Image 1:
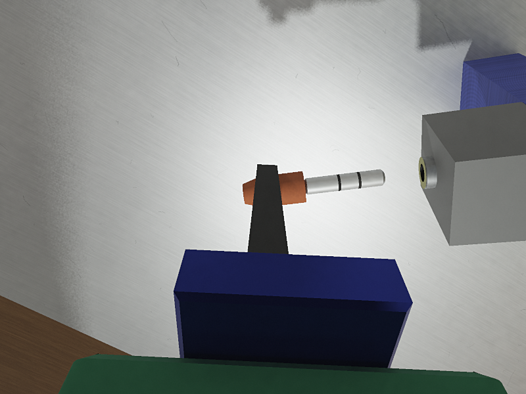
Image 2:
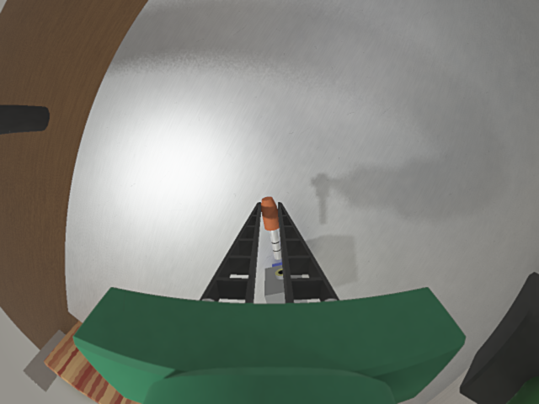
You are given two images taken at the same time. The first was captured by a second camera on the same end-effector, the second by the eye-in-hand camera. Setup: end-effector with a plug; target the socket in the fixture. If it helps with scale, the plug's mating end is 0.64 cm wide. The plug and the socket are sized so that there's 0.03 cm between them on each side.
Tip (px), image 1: (383, 177)
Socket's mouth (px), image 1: (422, 172)
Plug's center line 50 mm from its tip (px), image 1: (252, 193)
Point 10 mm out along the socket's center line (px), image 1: (394, 175)
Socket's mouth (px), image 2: (282, 272)
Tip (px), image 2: (278, 258)
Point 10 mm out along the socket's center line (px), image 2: (279, 262)
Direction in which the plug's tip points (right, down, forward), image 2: [0.17, 0.92, 0.36]
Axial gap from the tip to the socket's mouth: 14 mm
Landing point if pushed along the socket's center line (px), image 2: (281, 272)
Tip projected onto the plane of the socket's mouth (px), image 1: (422, 173)
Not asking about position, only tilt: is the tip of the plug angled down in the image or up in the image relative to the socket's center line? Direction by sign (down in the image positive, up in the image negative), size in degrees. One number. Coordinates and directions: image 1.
-1
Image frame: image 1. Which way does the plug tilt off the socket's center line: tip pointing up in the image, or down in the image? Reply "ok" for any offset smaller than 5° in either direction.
ok
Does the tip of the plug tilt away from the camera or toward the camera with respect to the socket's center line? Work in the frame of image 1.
Away
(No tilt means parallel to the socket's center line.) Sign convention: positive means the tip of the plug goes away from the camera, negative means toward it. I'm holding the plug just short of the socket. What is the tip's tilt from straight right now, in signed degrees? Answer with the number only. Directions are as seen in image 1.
8
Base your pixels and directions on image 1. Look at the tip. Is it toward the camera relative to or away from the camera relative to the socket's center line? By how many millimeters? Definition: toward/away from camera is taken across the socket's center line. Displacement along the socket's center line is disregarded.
0 mm
